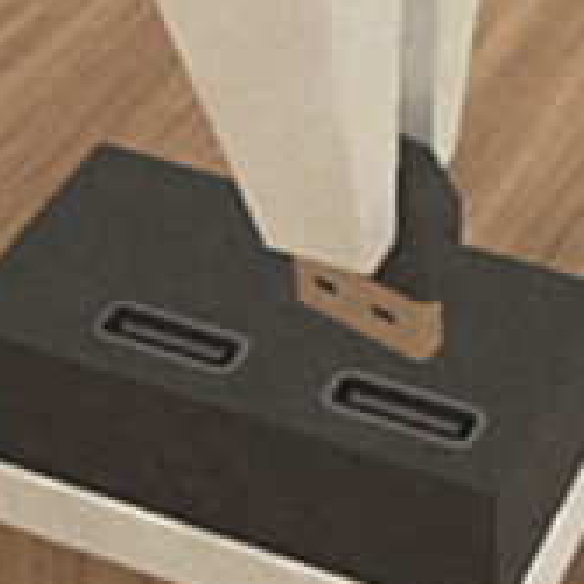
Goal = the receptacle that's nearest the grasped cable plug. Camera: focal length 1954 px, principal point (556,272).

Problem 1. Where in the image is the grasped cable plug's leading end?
(369,319)

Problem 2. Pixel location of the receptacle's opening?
(403,408)

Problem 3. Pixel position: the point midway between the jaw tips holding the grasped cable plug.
(363,207)

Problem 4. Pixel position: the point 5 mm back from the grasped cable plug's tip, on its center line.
(367,291)

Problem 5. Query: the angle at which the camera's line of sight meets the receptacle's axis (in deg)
42

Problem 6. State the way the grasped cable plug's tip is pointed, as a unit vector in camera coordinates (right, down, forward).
[-0.02, 0.71, 0.70]

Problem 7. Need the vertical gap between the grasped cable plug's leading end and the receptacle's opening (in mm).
23.2

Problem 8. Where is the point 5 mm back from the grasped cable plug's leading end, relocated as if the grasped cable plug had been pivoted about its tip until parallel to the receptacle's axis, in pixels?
(367,290)

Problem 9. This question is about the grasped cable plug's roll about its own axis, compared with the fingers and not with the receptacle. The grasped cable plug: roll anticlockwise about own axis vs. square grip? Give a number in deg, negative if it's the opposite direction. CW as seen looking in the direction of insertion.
-11

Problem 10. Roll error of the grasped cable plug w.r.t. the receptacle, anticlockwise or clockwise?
clockwise

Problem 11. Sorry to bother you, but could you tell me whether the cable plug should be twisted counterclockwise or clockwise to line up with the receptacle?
Counterclockwise

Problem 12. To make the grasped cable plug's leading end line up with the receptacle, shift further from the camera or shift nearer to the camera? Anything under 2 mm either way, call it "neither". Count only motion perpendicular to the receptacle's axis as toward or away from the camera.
further
